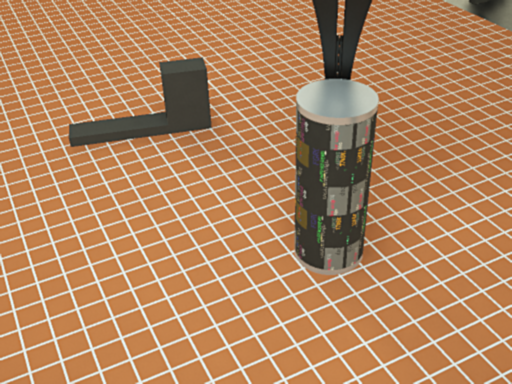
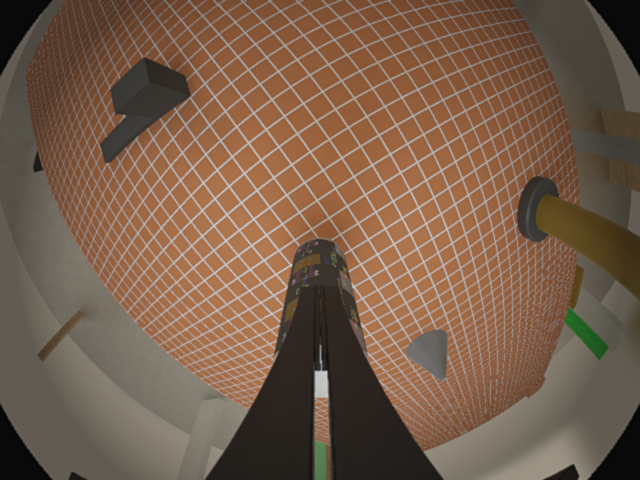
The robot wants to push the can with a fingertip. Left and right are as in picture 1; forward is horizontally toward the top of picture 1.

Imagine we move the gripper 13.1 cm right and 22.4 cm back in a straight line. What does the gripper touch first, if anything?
The can
